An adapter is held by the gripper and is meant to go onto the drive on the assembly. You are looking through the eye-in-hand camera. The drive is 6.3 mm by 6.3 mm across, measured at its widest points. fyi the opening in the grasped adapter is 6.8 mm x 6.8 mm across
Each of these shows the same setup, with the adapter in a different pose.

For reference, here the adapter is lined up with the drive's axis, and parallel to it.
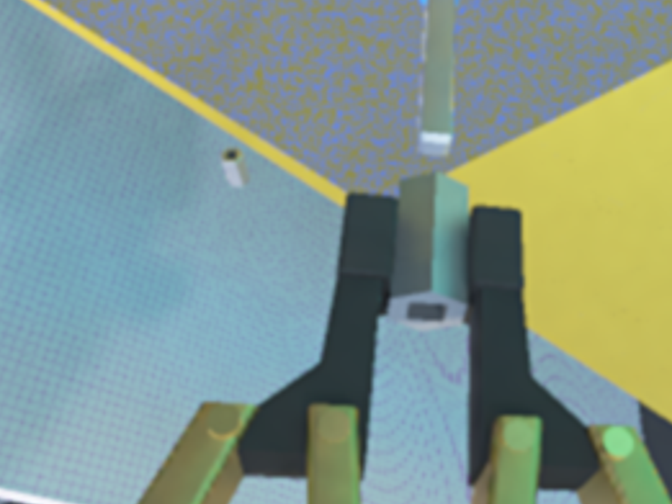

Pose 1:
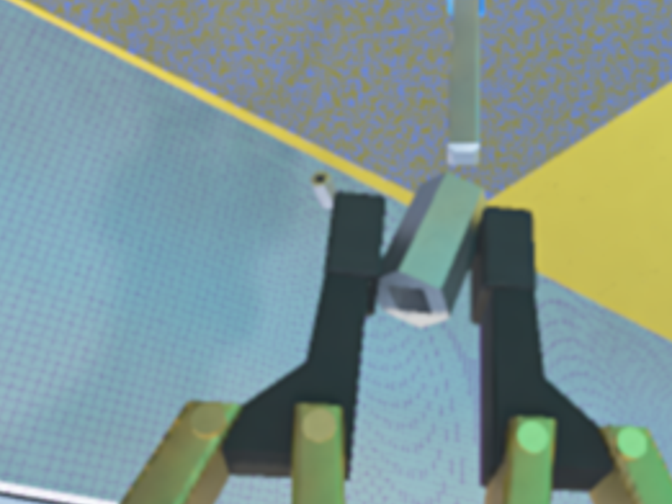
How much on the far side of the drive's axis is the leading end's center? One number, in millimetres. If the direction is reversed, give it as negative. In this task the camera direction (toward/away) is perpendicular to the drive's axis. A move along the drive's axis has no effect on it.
-1
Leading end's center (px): (455, 199)
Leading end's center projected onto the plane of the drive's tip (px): (456, 156)

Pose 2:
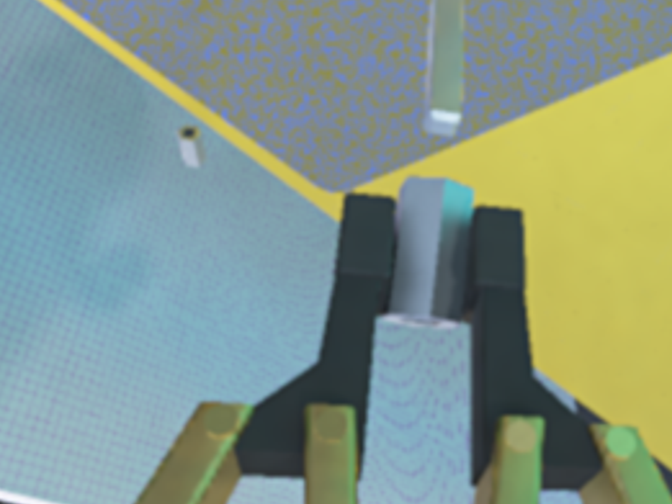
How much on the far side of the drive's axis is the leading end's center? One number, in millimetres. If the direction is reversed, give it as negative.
+2
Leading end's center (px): (436, 187)
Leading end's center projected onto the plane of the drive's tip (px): (438, 133)

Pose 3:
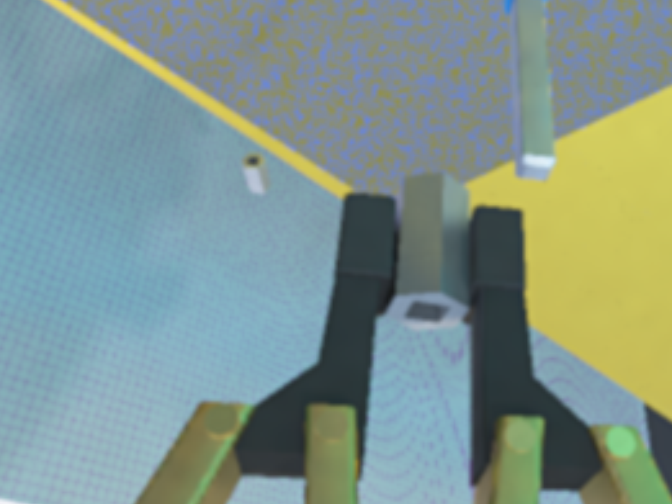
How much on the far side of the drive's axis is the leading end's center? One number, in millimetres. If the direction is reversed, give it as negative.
+6
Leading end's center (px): (432, 193)
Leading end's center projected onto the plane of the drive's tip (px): (432, 192)

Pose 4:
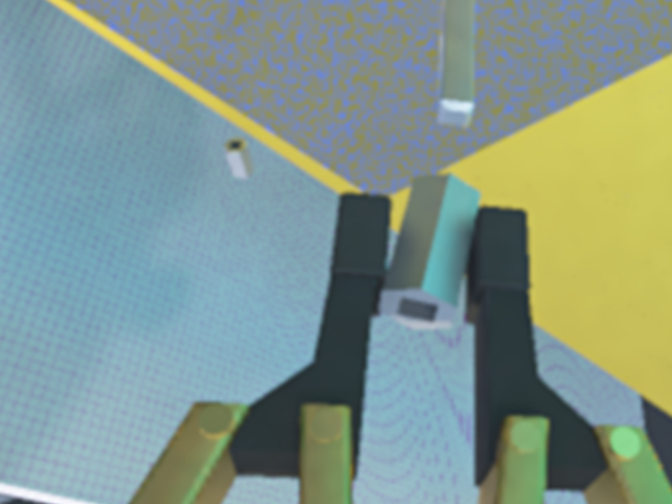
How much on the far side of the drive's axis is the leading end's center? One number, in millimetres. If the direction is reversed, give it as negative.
+8
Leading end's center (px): (445, 195)
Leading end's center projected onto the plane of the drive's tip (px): (446, 145)

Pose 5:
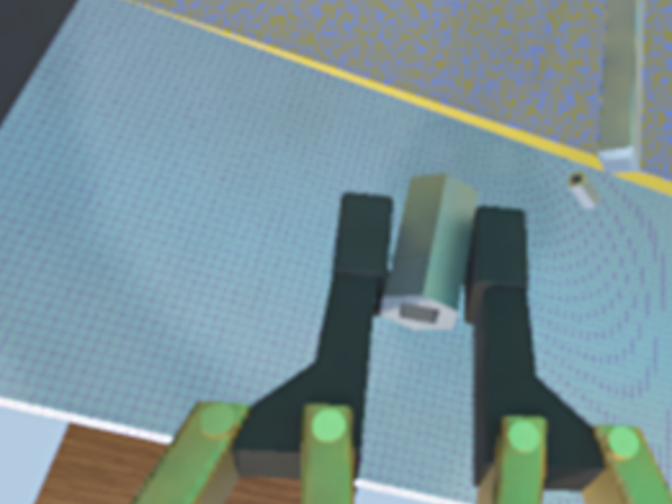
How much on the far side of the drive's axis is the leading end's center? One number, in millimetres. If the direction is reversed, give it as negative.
+13
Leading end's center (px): (442, 193)
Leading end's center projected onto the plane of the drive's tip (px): (443, 187)

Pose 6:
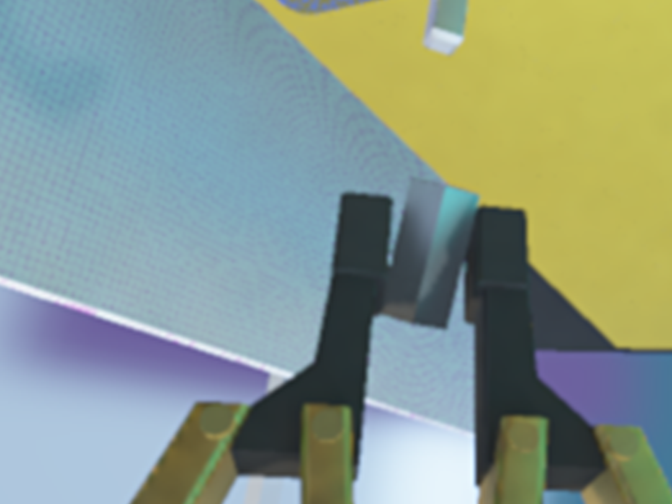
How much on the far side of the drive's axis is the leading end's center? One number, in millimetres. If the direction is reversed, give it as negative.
+4
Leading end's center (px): (445, 187)
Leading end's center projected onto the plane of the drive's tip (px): (462, 59)

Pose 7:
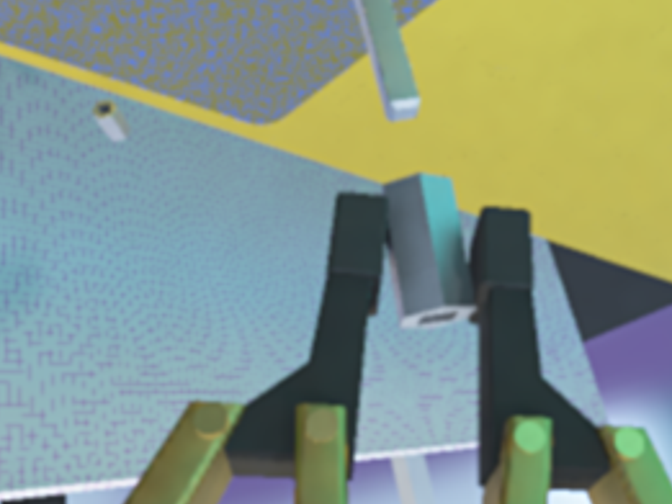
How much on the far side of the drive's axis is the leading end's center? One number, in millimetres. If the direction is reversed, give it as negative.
-1
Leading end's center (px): (414, 188)
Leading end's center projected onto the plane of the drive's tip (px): (394, 114)
